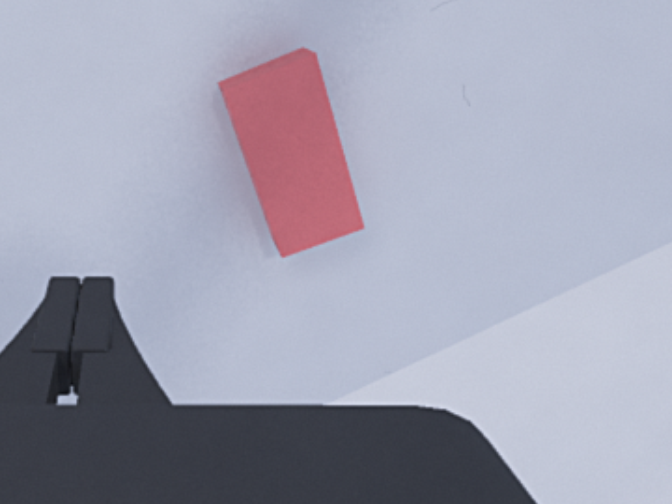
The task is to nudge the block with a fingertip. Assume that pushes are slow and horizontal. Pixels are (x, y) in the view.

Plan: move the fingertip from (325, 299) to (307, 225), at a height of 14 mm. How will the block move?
It slides along with almost no turn.
